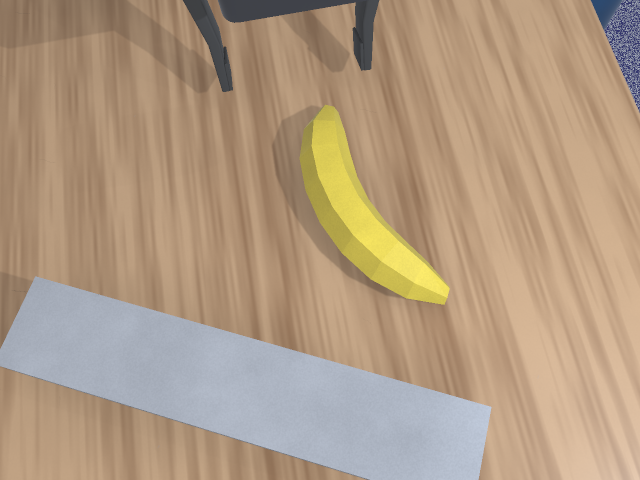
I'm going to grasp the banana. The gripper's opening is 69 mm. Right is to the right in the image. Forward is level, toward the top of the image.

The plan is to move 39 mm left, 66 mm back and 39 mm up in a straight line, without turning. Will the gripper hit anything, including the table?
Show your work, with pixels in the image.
Path of the gripper's tip: [295, 71] to [199, 140]
Height above the table: 12 mm to 52 mm
Nothing is in the way.
Answer: No
